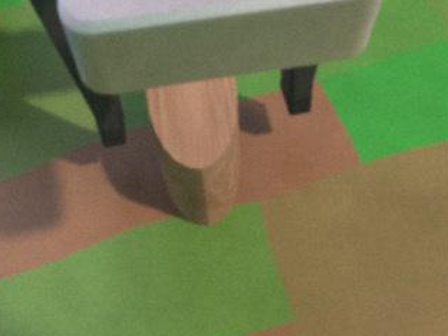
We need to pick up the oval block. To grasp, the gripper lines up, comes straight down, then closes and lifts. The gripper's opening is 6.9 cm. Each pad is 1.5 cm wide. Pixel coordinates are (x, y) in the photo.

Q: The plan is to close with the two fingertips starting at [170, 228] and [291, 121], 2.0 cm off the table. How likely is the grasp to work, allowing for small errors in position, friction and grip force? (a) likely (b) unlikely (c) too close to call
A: c
